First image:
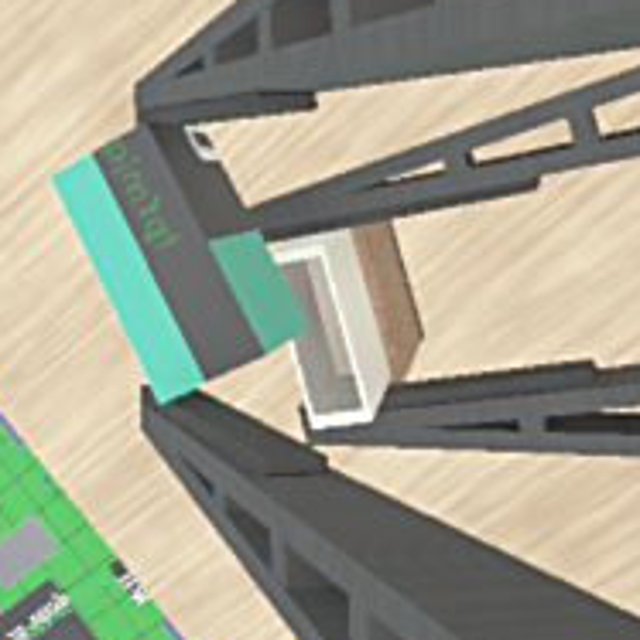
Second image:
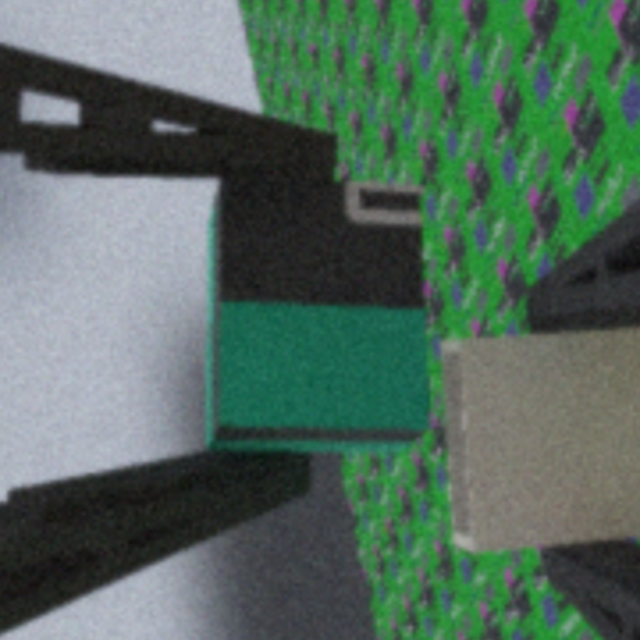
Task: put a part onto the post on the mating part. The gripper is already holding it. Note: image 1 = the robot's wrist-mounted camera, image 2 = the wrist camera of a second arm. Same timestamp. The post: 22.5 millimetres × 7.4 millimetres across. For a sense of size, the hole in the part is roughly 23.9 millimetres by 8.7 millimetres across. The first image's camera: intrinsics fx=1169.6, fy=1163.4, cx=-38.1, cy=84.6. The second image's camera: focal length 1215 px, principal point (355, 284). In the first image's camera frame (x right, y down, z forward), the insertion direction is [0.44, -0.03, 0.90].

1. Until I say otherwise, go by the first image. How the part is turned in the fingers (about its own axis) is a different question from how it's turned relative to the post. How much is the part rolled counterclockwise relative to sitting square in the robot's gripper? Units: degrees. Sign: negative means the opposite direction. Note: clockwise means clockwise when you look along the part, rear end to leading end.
+27
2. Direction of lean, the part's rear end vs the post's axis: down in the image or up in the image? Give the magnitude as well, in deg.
up, 5 degrees
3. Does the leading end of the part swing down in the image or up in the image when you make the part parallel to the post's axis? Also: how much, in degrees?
up, 5 degrees
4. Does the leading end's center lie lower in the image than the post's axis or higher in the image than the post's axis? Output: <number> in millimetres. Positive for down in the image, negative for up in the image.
-10.6
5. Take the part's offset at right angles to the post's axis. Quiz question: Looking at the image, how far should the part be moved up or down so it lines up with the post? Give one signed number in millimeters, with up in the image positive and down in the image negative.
-10.6 mm
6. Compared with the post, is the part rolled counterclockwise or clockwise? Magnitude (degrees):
counterclockwise, 14 degrees
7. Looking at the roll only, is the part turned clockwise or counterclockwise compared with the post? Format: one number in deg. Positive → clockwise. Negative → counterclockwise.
-14
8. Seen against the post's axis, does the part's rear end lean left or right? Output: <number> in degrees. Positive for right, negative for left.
-2
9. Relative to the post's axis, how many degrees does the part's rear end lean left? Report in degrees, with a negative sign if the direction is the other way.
+2
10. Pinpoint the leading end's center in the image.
(210, 247)
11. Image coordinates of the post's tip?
(317, 336)
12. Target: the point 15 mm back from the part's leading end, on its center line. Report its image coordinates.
(174, 256)
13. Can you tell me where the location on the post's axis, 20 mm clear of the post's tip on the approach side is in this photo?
(287, 377)
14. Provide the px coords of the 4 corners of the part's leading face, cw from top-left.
(117, 173), (203, 125), (311, 327), (216, 370)
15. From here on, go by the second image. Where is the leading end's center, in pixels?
(411, 320)
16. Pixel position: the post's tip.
(456, 443)
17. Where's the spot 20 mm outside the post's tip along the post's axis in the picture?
(274, 457)
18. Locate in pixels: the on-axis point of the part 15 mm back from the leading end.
(284, 315)
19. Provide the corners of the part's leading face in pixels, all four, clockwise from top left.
(421, 185), (432, 429), (401, 453), (393, 227)
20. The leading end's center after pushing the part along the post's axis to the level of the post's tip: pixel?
(423, 320)
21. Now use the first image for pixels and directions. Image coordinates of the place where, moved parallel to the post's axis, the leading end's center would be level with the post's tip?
(212, 245)
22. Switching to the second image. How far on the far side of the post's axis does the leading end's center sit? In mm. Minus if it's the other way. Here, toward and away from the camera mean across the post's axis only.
+9.7
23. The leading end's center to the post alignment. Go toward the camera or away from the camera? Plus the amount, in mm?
toward, 9.7 mm
